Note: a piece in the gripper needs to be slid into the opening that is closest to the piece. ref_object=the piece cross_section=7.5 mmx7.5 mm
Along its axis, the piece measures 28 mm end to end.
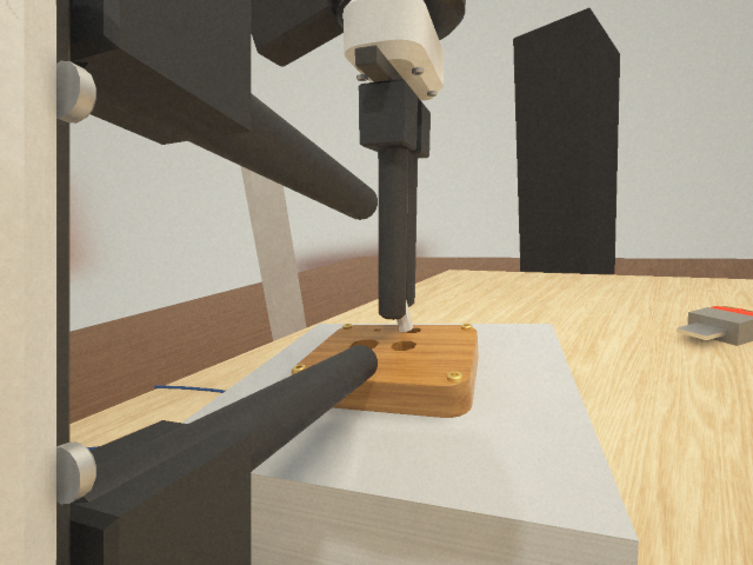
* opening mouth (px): (413, 330)
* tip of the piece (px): (406, 329)
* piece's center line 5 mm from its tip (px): (404, 321)
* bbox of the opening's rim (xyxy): [404, 327, 421, 333]
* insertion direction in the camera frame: [0.11, 0.97, 0.21]
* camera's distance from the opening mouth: 19.6 cm
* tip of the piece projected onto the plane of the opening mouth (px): (406, 331)
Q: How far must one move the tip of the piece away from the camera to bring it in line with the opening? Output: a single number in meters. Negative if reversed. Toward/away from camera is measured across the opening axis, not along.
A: 0.001
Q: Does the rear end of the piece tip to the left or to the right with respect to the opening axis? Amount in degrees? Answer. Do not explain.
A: 8° left
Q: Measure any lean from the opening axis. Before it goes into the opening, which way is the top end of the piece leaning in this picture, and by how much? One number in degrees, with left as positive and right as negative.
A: 8°
